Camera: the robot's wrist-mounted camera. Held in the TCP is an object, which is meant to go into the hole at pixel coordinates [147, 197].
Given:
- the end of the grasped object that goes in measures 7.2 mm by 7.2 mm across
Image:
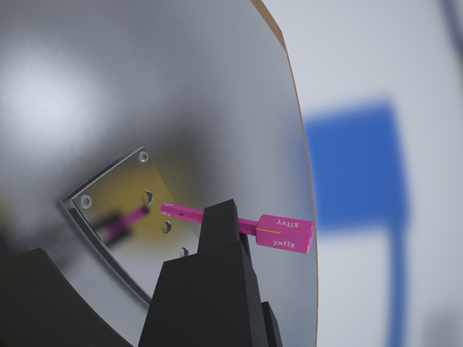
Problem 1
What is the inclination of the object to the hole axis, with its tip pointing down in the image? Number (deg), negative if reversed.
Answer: -14
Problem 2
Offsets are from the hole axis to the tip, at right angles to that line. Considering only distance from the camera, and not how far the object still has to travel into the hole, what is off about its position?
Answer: It is too far from the camera
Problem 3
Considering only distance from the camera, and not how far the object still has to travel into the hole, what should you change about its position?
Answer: Move it closer to the camera
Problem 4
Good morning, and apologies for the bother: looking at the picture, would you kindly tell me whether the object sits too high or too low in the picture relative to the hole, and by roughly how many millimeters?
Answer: Too low, by 7.8 mm
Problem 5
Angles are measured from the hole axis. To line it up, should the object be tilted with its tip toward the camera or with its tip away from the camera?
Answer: Tilt it 7° with its tip away from the camera.
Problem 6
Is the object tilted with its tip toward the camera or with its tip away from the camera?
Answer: It's tilted 7° with its tip toward the camera.
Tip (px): x=164, y=208
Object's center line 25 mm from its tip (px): x=198, y=216
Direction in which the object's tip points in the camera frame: [-0.91, -0.10, 0.41]
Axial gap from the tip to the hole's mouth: 10.1 mm
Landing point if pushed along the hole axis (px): x=154, y=209
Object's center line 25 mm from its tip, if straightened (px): x=194, y=206
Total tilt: 16°
